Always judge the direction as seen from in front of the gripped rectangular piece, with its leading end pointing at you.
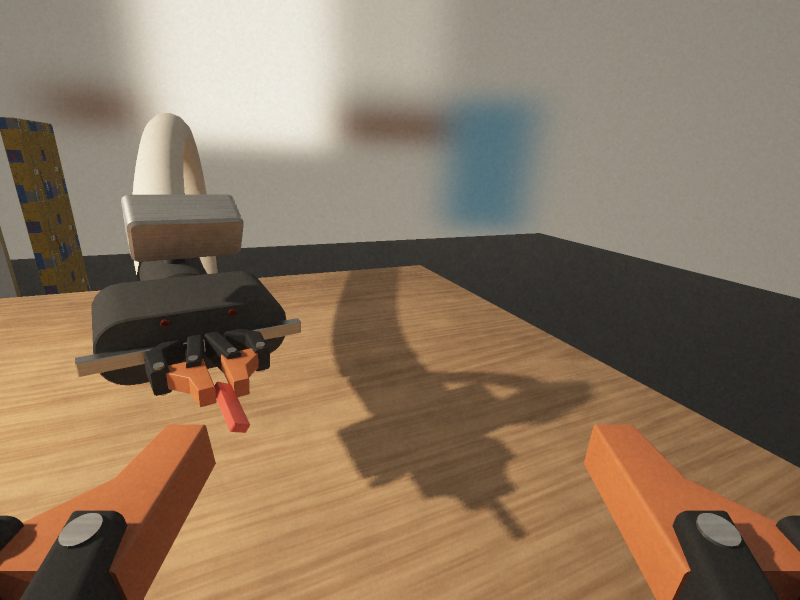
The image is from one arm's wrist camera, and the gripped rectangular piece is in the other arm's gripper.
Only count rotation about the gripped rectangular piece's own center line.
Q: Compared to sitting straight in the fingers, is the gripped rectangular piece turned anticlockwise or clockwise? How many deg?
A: Clockwise, 29 degrees
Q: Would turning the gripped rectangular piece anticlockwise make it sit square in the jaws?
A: Yes
